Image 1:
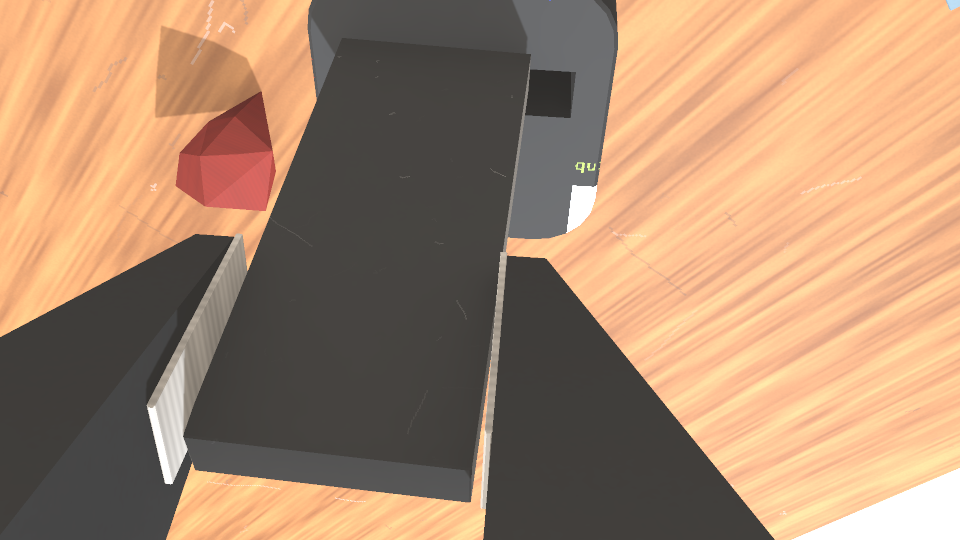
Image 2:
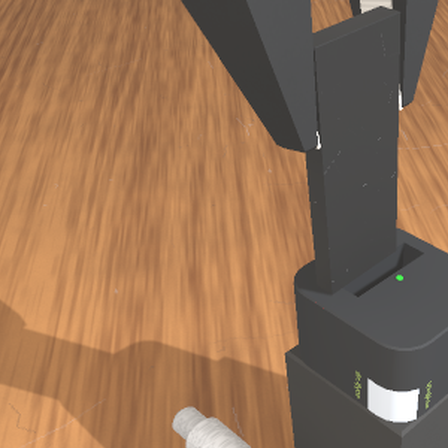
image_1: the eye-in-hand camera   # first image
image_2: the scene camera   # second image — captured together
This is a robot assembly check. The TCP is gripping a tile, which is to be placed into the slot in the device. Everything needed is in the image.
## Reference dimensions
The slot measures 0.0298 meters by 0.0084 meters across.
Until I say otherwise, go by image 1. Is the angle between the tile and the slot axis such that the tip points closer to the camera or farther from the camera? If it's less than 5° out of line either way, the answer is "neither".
neither

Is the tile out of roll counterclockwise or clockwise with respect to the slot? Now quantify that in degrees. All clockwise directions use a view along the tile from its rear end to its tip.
0°

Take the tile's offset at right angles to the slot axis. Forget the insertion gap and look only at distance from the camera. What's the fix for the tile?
Move it away from the camera.

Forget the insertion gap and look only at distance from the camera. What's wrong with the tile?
Too close to the camera.

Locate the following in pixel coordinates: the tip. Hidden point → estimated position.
(436, 63)

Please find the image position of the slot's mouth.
(474, 89)

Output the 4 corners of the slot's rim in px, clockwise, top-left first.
(375, 59), (576, 72), (570, 118), (378, 105)

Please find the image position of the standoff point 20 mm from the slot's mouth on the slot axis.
(463, 175)

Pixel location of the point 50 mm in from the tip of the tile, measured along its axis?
(368, 319)

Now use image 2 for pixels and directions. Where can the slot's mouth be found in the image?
(382, 268)

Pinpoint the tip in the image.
(357, 268)

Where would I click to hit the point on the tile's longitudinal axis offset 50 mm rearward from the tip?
(352, 107)

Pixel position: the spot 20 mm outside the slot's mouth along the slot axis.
(384, 210)

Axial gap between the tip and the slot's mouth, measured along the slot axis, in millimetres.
1 mm

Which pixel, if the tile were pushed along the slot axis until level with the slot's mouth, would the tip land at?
(357, 270)

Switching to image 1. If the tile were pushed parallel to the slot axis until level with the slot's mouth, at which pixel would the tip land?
(436, 60)

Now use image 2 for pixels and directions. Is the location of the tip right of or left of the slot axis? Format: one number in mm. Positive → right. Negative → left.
-7

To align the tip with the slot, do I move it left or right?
Right
